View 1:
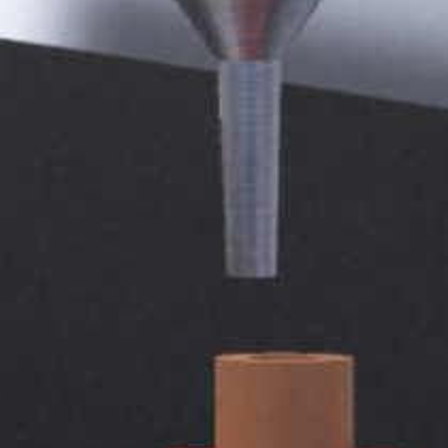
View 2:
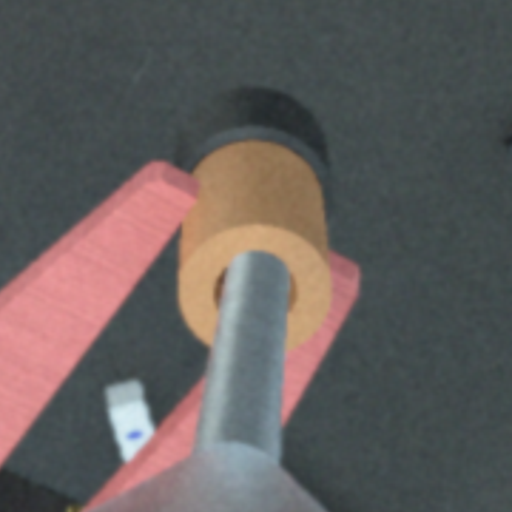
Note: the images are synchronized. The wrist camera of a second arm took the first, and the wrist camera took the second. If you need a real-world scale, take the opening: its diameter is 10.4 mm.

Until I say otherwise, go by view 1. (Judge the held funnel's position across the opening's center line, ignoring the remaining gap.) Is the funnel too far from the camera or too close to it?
Too far from the camera, by 8 mm.

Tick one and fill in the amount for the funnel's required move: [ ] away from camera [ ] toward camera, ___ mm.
Toward camera, 8 mm

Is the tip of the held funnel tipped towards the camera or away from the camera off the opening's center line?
Away

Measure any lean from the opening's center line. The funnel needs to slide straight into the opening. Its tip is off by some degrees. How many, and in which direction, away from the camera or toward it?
10 degrees, away from the camera.

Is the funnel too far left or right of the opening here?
left

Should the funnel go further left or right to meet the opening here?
right

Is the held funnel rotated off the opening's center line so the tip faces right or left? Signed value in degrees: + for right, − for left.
1
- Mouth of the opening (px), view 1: [284, 357]
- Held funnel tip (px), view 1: [251, 273]
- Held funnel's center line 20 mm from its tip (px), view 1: [250, 136]
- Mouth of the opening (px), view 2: [255, 294]
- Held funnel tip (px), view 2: [258, 276]
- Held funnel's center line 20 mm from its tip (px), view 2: [242, 398]
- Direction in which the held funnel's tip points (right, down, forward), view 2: [0.10, -0.76, 0.65]
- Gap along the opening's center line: 12 mm
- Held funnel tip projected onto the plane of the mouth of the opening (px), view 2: [256, 225]
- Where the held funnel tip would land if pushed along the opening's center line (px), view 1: [251, 353]
